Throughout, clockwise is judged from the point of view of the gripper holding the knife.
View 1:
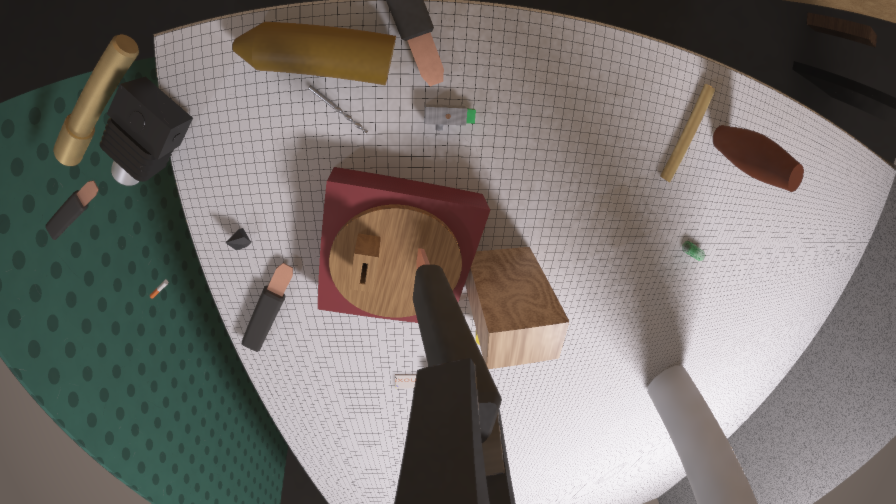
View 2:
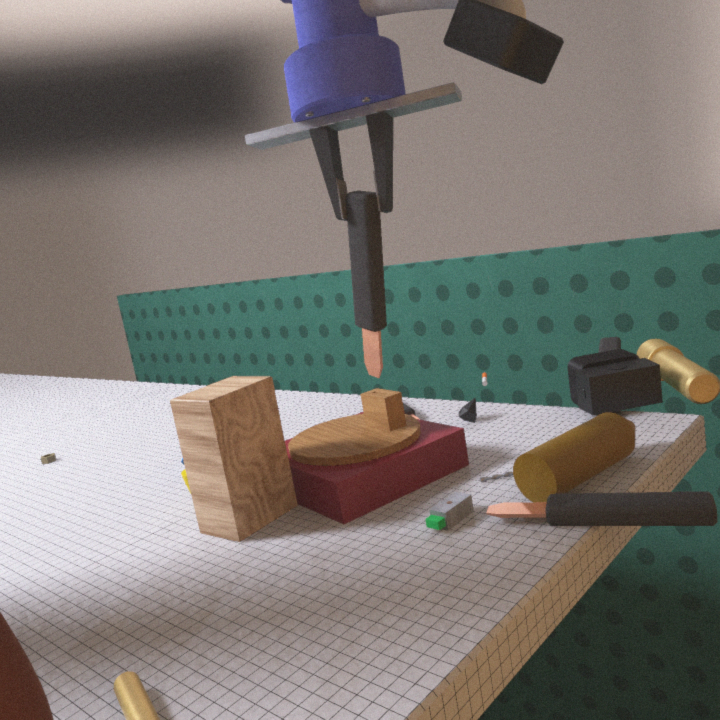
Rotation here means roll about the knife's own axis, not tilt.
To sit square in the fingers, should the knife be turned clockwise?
No
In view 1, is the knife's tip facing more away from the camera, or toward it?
Away
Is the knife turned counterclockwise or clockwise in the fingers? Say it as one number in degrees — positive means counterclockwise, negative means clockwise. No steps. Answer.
-32
